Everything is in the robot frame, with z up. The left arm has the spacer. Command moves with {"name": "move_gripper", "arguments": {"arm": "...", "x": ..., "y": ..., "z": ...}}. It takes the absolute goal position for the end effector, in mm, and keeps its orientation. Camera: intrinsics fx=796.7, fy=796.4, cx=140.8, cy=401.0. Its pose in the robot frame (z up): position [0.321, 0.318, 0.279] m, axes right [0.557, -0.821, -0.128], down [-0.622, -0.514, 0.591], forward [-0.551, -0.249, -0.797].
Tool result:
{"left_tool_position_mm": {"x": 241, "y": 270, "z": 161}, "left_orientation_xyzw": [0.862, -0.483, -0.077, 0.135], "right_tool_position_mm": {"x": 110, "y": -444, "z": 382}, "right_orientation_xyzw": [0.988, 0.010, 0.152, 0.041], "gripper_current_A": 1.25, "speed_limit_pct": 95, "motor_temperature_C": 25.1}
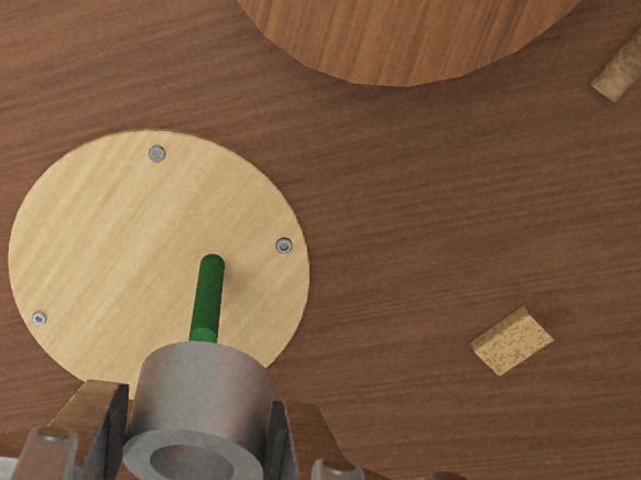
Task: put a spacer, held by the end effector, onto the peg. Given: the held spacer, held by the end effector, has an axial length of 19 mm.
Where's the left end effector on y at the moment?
270 mm
